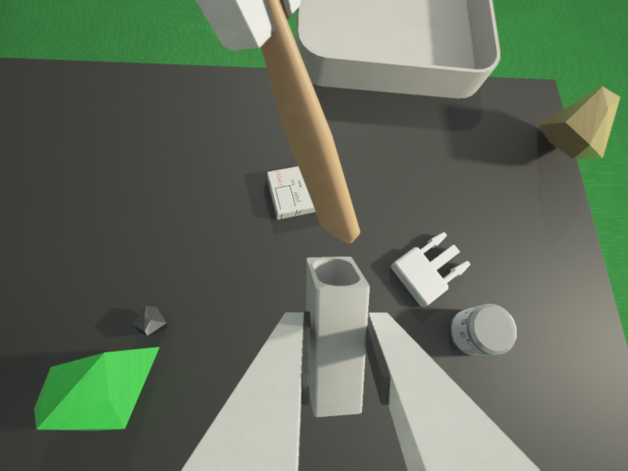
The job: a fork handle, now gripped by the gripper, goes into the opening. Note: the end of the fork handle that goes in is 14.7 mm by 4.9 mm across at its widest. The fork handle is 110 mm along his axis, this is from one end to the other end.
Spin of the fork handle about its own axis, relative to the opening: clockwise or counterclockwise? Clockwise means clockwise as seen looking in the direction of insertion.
Counterclockwise
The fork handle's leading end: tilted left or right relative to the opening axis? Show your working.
Leading end at (342, 235)
50 mm back along its center line: (288, 76)
If it were straight, that would be at (349, 51)
The difference has a component of 54.4 px left
At about 4.24 px/mm, that's 54.4 / 4.24 = 12.8 mm
Its back end leans asin(12.8 / 50) = 15° that way, so its leading end points right
Answer: Right
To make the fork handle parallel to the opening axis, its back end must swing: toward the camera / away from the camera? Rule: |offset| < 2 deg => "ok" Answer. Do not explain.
Away
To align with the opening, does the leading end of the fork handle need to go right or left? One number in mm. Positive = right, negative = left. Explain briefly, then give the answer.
Leading end at (342, 235), opening at (335, 271)
Gap along the axis ≈ 10.6 mm
Pushed straight in, it lands at (341, 268)
Its miss has a component of 5.4 px right
Scale that way ≈ 3.32 px/mm
Offset = 5.4 / 3.32 = 1.6 mm
Answer: -1.6
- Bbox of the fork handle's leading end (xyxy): [330, 228, 354, 243]
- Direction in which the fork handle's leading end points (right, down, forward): [0.28, 0.66, 0.69]
